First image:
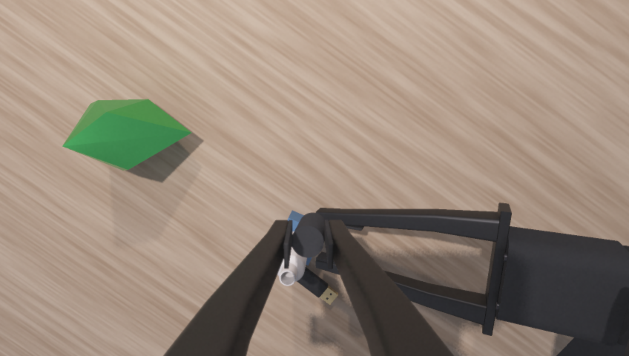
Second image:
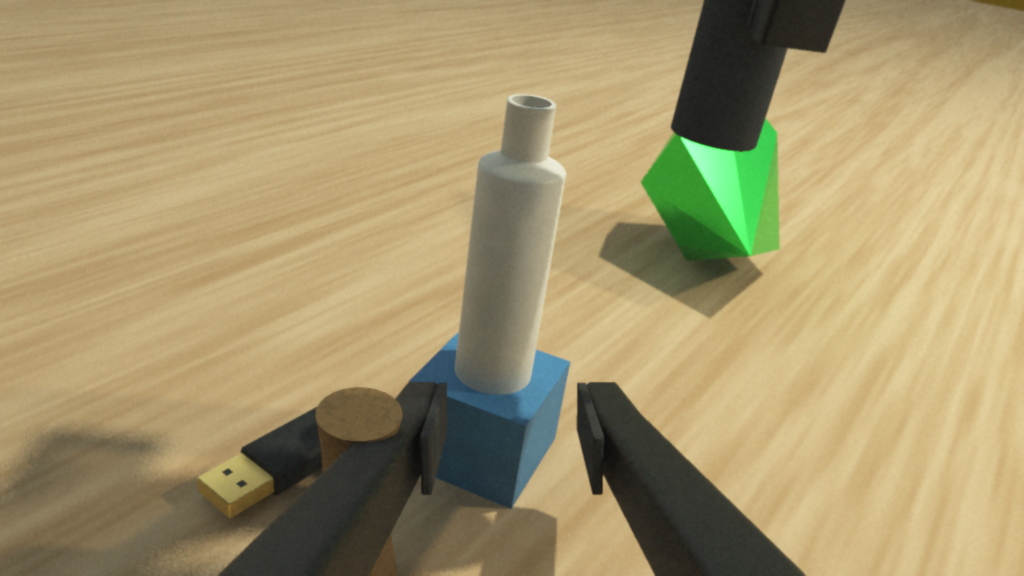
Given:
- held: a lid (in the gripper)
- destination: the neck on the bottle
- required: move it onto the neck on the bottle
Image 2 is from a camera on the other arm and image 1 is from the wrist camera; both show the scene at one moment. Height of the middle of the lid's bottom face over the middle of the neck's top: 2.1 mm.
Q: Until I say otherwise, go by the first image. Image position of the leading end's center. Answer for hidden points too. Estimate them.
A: [312, 226]

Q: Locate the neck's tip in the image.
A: [287, 278]

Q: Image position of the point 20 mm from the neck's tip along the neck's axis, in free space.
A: [282, 293]

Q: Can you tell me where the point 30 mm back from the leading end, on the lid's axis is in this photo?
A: [307, 240]

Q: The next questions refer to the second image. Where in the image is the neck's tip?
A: [531, 101]

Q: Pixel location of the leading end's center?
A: [712, 137]

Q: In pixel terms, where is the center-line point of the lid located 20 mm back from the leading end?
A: [744, 29]

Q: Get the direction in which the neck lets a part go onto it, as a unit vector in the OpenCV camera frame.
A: [-0.13, 0.87, 0.48]

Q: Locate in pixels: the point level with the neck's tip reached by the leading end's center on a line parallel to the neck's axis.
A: [710, 147]

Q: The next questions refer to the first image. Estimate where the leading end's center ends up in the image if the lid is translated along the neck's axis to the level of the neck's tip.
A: [313, 225]

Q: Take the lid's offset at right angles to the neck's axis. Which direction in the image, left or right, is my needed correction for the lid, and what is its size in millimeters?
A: Left, 6.8 mm

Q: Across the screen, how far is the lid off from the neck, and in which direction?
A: 6.8 mm to the right

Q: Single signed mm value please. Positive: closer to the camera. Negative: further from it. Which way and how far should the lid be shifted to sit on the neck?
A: -36.9

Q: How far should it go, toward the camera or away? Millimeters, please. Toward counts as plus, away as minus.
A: -36.9 mm

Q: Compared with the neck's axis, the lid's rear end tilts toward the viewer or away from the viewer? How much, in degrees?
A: toward, 2°

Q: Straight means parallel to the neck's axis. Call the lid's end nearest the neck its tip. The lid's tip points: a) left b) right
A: b

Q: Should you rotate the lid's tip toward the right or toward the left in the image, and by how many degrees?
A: Toward the left, 2°

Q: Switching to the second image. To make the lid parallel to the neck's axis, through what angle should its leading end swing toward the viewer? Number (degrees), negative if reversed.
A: -2
